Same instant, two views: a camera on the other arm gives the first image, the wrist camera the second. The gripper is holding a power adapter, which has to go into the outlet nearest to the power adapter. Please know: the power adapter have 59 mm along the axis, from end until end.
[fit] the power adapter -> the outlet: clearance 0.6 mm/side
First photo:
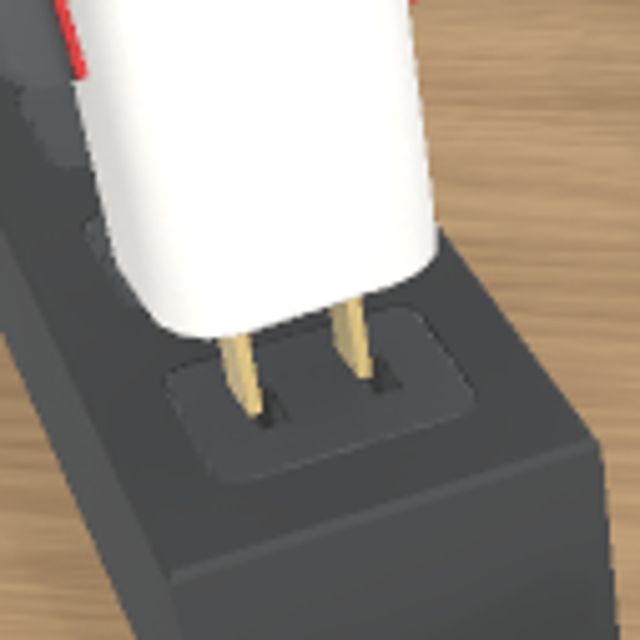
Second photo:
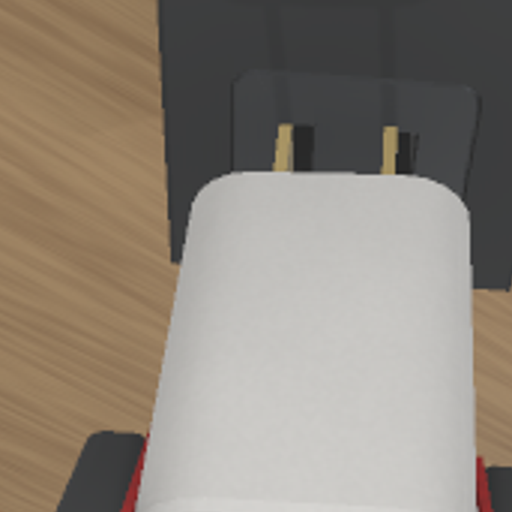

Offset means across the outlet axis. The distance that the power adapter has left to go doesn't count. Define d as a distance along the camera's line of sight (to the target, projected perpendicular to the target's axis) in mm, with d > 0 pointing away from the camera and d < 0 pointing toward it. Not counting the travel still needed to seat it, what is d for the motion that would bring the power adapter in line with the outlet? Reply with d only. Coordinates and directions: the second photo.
1.9
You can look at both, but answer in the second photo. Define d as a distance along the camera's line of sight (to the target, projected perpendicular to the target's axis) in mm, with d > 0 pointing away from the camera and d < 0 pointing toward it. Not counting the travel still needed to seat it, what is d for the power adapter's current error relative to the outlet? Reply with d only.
-1.9
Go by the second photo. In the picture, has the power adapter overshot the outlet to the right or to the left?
It has overshot to the left.
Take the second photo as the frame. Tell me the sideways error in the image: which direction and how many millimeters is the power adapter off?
Left, 1.6 mm
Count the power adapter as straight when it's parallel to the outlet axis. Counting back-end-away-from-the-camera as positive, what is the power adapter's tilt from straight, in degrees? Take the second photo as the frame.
2 degrees
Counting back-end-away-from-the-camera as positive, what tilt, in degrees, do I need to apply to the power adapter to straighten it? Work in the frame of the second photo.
-2 degrees
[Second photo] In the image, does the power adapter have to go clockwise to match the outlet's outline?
Yes.
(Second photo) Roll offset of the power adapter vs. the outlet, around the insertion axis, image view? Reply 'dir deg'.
ccw 4
